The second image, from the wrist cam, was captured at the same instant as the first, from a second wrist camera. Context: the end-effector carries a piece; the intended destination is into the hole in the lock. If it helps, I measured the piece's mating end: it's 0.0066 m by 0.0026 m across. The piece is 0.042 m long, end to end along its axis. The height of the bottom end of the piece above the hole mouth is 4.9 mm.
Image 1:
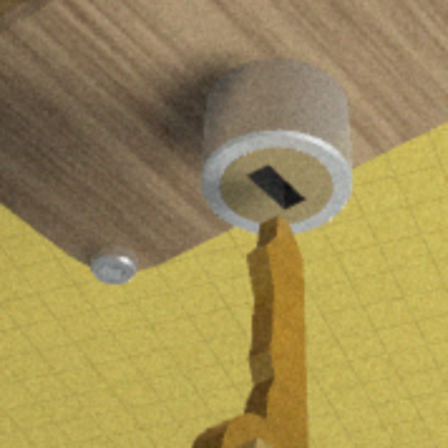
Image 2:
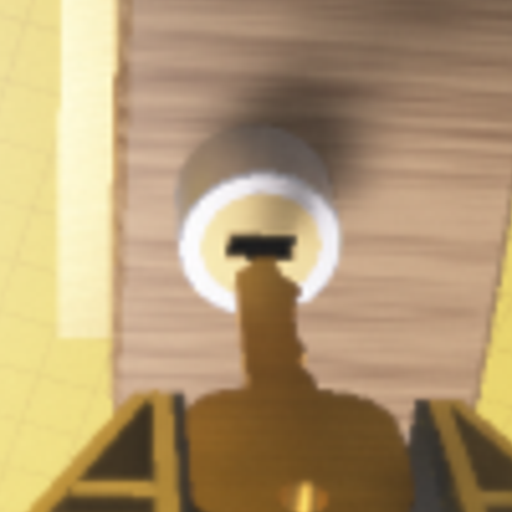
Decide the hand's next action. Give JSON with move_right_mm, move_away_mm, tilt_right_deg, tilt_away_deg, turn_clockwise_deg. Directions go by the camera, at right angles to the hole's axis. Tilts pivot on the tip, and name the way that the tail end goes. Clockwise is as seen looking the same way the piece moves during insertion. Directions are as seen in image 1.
{"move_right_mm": 0.2, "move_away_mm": -0.1, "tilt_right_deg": 0, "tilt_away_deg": 0, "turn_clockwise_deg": 0}

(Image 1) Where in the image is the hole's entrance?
[276, 187]

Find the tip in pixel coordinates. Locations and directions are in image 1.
[274, 224]

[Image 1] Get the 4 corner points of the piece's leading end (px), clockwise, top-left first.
[259, 224], [278, 214], [289, 224], [270, 234]

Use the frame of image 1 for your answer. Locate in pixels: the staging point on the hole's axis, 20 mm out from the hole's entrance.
[275, 357]

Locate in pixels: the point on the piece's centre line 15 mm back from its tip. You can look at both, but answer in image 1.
[274, 356]

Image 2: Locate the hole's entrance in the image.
[260, 247]

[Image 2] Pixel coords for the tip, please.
[264, 269]

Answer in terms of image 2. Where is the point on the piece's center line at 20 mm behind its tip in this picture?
[282, 383]

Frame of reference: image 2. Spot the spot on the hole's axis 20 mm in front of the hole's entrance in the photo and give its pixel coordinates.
[277, 353]

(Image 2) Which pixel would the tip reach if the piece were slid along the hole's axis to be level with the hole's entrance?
[261, 245]

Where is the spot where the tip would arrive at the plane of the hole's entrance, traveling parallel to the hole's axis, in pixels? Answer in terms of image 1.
[275, 187]

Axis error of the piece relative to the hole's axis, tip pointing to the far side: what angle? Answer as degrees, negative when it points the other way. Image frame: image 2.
-1
